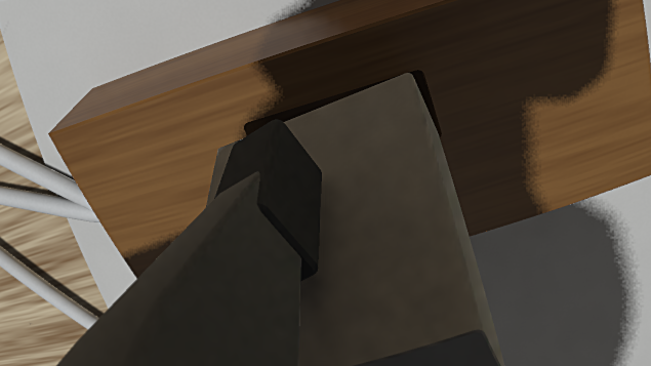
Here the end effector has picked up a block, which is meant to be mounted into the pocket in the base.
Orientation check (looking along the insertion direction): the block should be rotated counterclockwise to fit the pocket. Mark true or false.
False
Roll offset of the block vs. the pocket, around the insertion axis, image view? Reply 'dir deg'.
ccw 5
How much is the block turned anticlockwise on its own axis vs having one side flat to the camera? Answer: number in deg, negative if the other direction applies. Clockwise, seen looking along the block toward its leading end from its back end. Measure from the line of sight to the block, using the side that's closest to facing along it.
23
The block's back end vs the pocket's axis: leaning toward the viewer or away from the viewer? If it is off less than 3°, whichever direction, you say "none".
away
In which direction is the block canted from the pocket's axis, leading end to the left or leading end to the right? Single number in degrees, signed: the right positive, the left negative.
-3
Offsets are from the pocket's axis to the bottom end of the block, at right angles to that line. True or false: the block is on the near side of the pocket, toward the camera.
True
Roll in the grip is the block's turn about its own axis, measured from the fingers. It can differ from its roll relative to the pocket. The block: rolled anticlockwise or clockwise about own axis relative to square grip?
clockwise
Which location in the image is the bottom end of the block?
(327, 143)
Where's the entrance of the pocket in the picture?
(342, 131)
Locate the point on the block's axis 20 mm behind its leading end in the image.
(331, 229)
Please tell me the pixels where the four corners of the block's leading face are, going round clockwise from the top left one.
(215, 148), (410, 70), (440, 137), (257, 205)
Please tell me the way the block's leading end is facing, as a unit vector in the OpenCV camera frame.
[-0.04, -0.53, 0.85]
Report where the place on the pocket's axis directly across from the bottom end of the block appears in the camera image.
(342, 165)
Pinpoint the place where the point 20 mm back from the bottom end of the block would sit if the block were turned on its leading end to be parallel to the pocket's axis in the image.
(323, 213)
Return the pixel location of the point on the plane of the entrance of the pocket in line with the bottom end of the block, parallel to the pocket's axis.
(329, 111)
